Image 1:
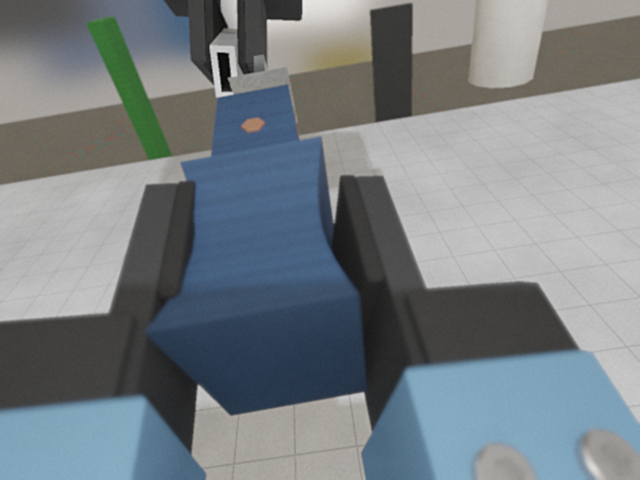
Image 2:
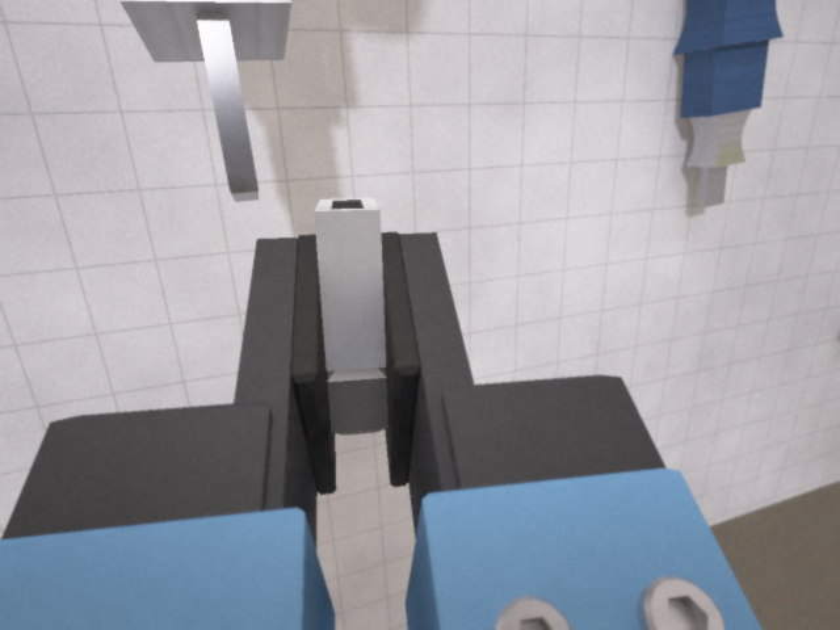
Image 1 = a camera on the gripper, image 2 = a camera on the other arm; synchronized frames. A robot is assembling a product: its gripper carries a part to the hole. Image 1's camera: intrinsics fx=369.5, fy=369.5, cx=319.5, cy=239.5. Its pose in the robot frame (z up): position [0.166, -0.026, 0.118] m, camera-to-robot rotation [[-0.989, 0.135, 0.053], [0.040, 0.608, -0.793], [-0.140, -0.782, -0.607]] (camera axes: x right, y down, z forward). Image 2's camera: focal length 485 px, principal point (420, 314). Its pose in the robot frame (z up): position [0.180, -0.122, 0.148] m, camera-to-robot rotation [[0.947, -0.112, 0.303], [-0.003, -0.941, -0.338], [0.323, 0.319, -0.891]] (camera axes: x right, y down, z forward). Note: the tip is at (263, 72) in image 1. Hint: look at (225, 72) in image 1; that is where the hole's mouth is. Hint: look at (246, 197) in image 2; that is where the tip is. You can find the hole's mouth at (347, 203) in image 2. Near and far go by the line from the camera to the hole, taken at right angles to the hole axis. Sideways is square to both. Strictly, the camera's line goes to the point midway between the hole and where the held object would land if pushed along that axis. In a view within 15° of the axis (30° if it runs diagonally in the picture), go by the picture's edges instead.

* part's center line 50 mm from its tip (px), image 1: (270, 205)
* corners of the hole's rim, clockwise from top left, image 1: (217, 52), (228, 53), (232, 92), (221, 91)
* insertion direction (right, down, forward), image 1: [-0.04, -0.63, 0.78]
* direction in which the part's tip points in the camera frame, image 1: [-0.13, -0.74, 0.66]
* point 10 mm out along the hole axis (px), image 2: (341, 97)
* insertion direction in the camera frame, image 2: [0.01, 0.95, 0.31]
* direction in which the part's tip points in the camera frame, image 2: [0.12, 0.98, 0.18]
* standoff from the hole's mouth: 1 mm
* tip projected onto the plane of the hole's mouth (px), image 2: (247, 206)
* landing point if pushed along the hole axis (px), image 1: (263, 71)
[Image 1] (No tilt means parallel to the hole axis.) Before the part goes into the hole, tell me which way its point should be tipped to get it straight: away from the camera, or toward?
Away
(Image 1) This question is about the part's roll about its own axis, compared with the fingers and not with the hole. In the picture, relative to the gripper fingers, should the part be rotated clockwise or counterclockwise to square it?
It should be rotated clockwise.
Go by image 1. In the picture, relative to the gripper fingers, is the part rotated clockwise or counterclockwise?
It's rotated counterclockwise.
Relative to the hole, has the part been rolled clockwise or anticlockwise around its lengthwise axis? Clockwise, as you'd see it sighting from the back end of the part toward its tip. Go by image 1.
anticlockwise
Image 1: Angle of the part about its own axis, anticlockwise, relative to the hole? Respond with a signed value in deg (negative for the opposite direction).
10
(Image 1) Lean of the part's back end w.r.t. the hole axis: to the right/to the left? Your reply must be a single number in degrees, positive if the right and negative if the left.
9
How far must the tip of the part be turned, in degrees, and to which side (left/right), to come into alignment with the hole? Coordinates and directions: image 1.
9 degrees, right
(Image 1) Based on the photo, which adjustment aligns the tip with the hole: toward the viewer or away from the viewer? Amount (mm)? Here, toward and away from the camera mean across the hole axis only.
away, 5 mm
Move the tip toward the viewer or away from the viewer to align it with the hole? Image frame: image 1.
away
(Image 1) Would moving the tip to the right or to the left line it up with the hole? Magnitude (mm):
left, 8 mm
